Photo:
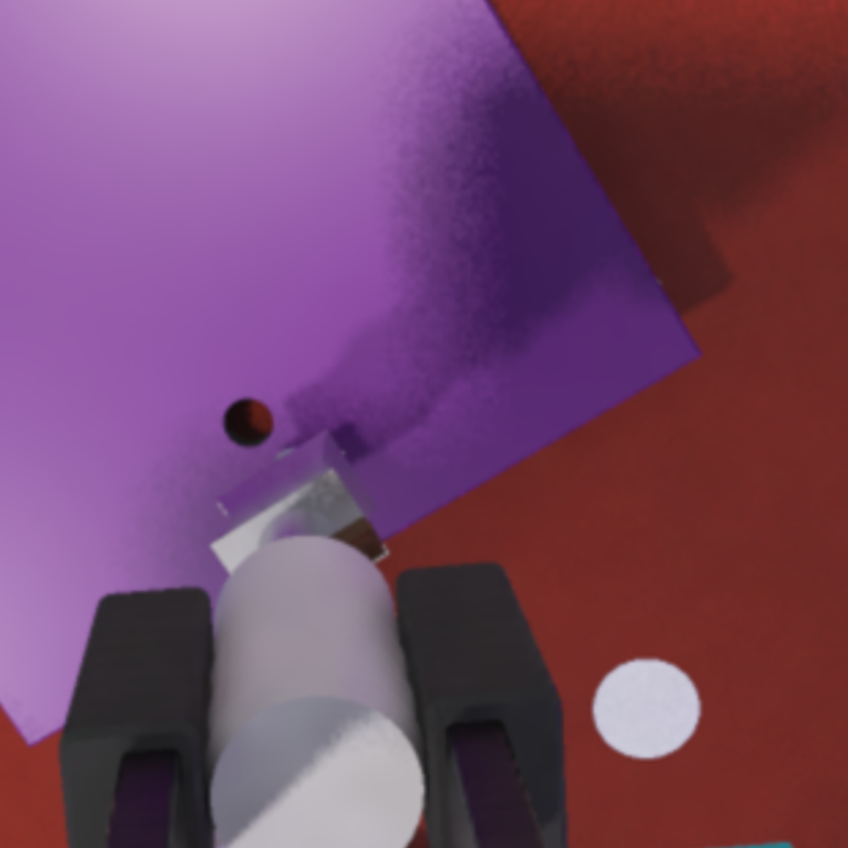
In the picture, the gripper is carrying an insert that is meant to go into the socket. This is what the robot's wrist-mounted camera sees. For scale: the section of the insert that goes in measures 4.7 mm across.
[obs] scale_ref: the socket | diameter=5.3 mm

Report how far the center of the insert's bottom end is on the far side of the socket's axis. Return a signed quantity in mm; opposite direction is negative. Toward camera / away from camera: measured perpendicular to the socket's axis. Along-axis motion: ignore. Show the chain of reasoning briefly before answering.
Tip at [294, 468], socket at [248, 422]
Gap along the axis ≈ 0.4 mm
Pushed straight in, it lands at [294, 467]
Its miss has a component of 27.2 px further from the camera
Scale that way ≈ 9.29 px/mm
Offset = 27.2 / 9.29 = 2.9 mm
Answer: +2.9
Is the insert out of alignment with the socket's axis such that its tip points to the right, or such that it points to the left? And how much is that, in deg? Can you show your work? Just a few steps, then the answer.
Tip at [294, 468]
50 mm back along its center line: [309, 685]
If it were straight, that would be at [234, 684]
The difference has a component of 71.3 px to the right
At about 14.23 px/mm, that's 71.3 / 14.23 = 5.0 mm
Its rear end leans asin(5.0 / 50) = 6° that way, so its tip points to the left
Answer: 6 degrees left
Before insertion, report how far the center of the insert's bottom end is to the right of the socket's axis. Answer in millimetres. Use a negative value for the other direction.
+6.0
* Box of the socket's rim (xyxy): [222, 398, 273, 447]
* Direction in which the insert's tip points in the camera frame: [-0.07, -0.17, 0.98]
